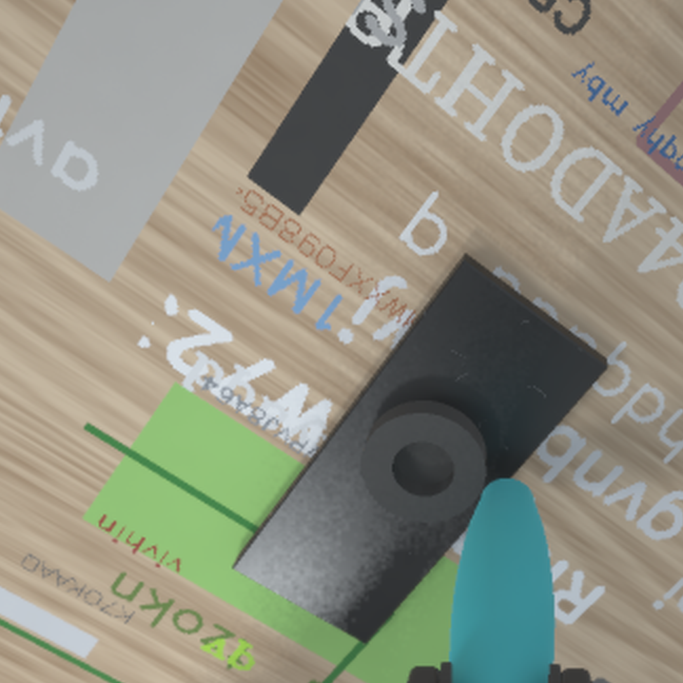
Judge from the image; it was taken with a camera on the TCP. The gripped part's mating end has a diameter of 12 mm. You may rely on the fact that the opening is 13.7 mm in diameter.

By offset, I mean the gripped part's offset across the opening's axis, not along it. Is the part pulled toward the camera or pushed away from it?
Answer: pushed

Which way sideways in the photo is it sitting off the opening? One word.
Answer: right

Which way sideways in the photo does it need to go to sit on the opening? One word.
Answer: left

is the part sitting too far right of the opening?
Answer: yes
